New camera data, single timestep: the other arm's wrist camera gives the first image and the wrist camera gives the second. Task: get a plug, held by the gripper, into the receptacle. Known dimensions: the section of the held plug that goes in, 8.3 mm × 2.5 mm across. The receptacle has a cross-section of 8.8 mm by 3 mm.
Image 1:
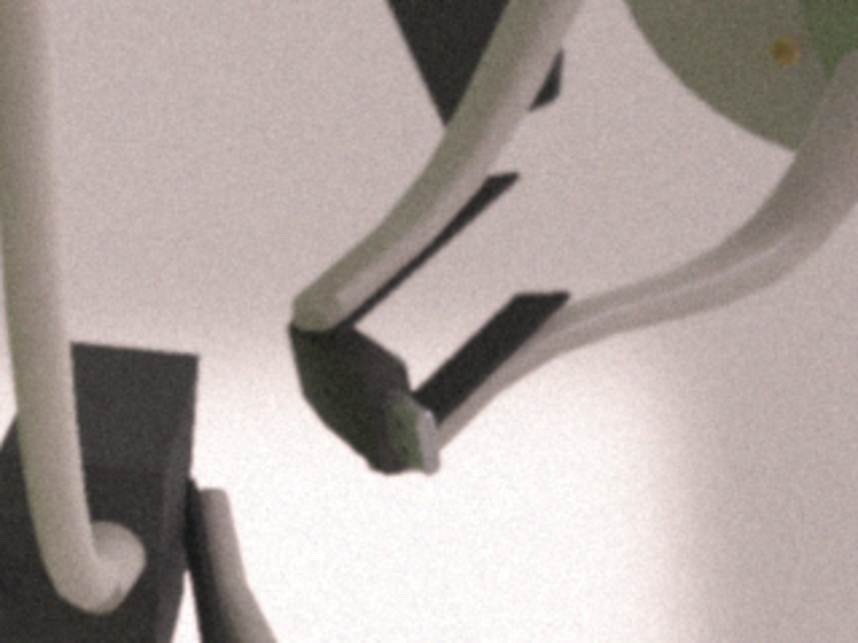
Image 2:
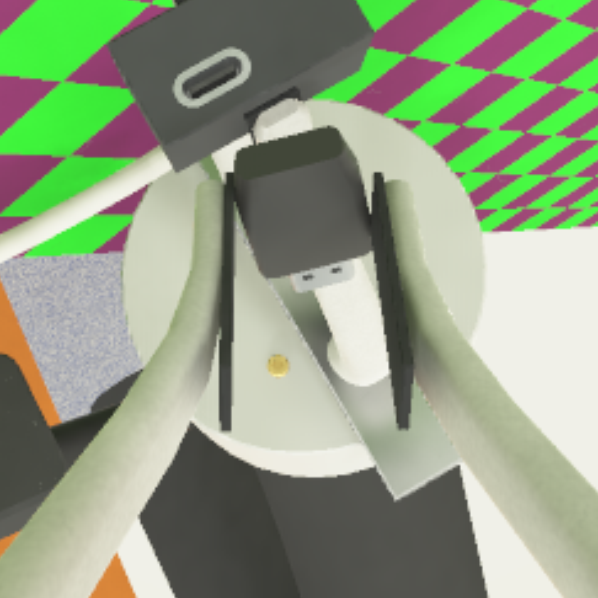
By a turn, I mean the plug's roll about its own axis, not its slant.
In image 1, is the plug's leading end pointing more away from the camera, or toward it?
toward

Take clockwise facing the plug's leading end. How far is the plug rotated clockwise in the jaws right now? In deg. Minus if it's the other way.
10

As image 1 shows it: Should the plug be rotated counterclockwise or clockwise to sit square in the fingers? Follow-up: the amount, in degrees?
10 degrees counterclockwise
